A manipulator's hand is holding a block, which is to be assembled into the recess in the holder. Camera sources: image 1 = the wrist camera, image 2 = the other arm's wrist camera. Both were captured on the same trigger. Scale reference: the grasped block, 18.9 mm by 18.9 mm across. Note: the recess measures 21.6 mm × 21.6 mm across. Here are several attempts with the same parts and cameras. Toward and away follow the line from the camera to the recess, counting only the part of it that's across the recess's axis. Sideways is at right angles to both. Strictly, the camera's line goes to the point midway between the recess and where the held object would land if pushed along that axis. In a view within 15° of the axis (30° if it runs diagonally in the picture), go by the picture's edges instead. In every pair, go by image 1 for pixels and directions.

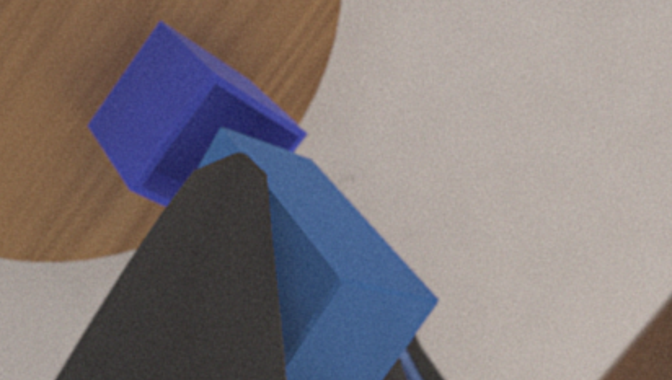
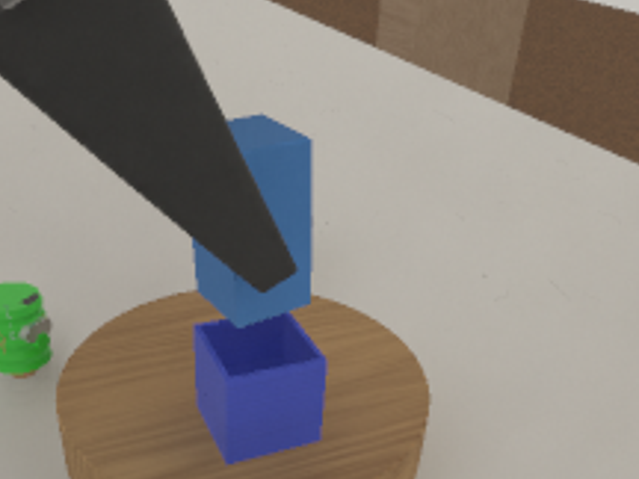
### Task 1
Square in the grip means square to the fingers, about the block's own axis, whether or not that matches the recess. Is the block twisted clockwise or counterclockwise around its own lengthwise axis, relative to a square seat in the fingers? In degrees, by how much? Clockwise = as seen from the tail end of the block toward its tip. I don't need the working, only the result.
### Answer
Counterclockwise, 21°
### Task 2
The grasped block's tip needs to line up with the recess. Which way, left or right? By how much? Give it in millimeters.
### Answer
Right, 1 mm
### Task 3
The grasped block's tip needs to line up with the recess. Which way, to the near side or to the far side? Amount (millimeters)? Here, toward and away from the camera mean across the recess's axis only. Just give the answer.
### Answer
Far side, 2 mm
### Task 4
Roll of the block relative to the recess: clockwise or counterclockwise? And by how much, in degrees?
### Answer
Counterclockwise, 10°
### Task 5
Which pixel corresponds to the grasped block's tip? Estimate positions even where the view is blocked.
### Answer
[238, 190]
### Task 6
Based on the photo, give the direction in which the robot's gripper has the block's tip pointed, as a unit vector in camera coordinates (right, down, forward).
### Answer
[-0.44, -0.55, 0.71]

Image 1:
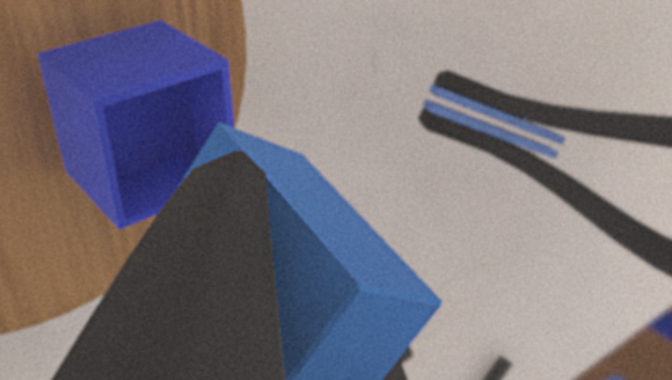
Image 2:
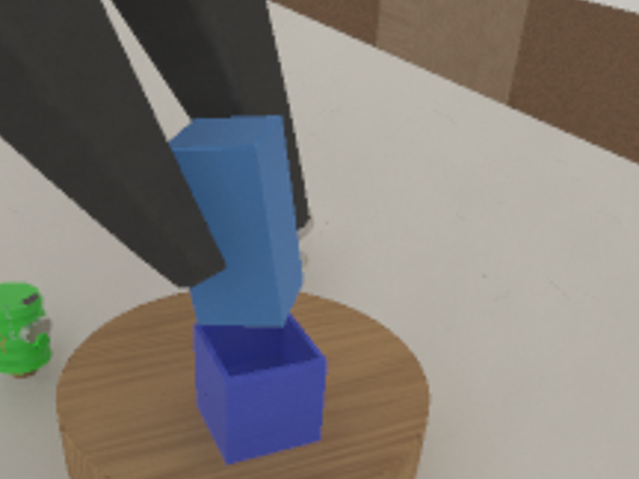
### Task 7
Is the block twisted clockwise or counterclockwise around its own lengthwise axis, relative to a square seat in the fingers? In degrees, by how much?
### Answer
Counterclockwise, 18°
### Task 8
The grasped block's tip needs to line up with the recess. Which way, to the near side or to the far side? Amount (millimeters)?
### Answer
Near side, 4 mm
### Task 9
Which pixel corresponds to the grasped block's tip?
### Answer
[230, 184]
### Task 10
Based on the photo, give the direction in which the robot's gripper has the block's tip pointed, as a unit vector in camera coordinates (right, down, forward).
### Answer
[-0.50, -0.58, 0.64]

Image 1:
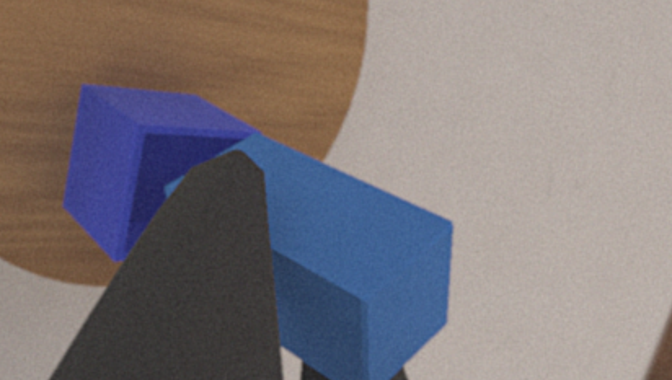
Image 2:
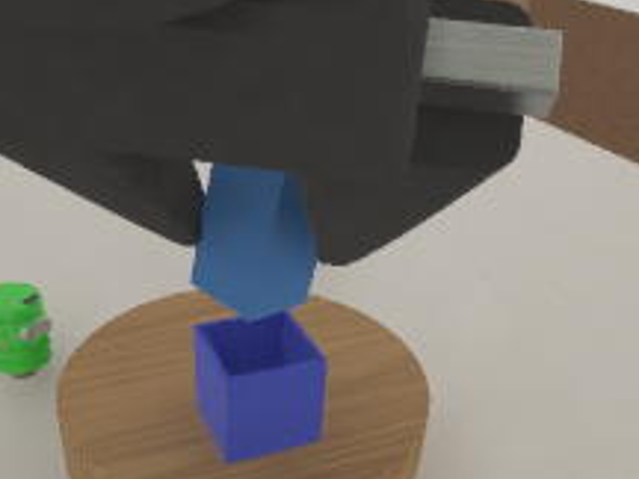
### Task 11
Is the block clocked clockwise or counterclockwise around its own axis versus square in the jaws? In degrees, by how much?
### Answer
Clockwise, 30°
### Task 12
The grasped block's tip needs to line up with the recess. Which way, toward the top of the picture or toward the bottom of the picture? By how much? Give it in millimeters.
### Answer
Down, 1 mm
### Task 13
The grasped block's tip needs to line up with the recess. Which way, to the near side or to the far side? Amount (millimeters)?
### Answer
Far side, 3 mm
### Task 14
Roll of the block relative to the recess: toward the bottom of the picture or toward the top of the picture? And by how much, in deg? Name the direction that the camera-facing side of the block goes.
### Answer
Down, 26°
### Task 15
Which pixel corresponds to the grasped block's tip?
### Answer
[218, 206]
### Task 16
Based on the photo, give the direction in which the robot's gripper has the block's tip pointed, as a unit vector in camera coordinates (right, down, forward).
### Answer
[-0.72, -0.37, 0.59]
